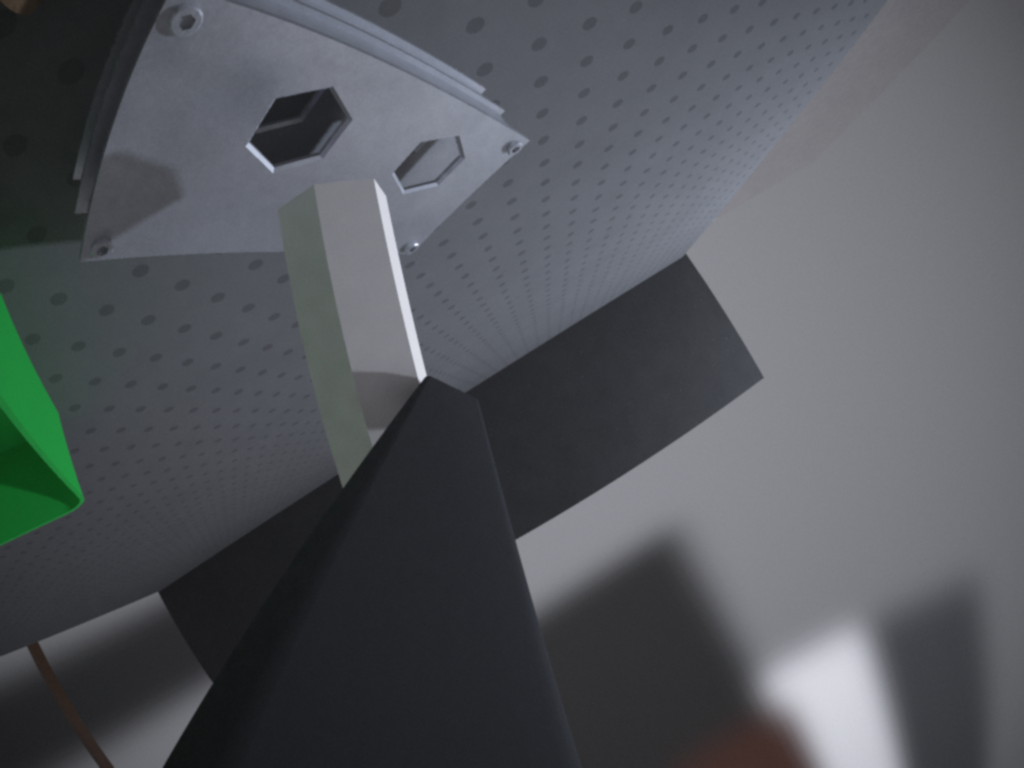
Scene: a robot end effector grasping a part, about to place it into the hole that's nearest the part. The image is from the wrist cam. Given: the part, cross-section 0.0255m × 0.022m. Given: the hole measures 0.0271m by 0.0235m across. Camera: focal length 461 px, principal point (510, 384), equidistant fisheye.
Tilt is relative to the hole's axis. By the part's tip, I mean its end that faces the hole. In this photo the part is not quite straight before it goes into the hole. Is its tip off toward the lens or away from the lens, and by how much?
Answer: Toward the lens, 14.3°
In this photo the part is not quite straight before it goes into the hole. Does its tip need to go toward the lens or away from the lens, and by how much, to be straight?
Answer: Away from the lens, 14.3°
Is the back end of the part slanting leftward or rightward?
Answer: It slants leftward.
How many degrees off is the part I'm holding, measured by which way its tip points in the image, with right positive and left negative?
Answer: 16.7°
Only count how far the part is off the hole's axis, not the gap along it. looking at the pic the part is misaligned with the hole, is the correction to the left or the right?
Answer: to the right
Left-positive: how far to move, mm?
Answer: -1.0 mm
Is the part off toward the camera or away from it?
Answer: toward
